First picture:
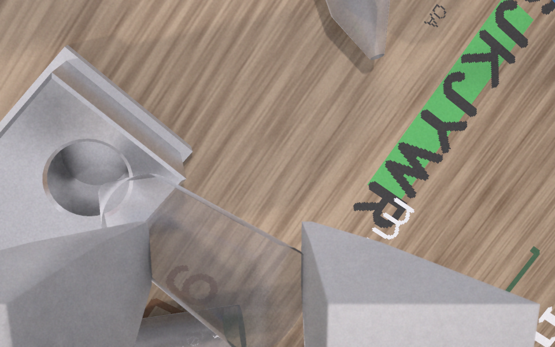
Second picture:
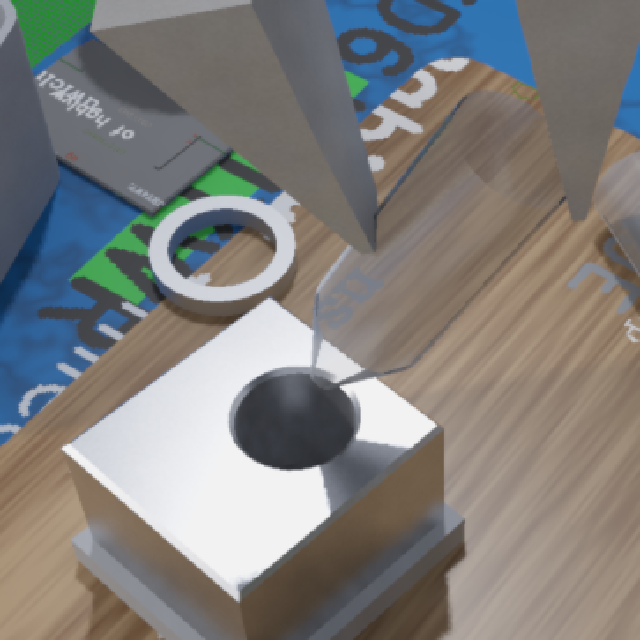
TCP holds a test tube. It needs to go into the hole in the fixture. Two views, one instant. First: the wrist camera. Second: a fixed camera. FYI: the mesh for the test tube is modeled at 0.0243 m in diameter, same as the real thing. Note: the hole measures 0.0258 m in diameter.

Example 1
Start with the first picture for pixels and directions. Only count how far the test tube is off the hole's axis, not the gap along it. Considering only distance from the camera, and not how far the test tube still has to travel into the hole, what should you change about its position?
Move it farther from the camera

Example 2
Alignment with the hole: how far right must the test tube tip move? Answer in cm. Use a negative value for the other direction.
-0.64

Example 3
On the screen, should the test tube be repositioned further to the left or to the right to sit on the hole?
It should be repositioned further to the left.

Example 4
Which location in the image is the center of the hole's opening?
[88, 180]

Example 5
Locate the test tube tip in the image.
[107, 191]

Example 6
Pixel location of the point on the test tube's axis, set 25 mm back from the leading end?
[148, 219]

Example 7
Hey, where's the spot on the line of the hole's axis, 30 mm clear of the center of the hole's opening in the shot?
[78, 213]

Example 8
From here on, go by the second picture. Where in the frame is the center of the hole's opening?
[295, 417]

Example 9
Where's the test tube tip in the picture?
[323, 376]

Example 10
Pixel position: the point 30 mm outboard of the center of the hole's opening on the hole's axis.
[283, 324]

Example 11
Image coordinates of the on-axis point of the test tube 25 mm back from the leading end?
[378, 311]

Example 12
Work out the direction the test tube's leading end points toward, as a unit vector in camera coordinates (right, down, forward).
[-0.52, 0.46, 0.72]

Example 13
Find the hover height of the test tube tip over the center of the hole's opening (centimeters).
1.35

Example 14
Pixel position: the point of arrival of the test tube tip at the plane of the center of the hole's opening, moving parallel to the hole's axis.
[327, 416]

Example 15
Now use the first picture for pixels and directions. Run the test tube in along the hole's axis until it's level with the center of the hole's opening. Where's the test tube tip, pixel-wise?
[110, 178]
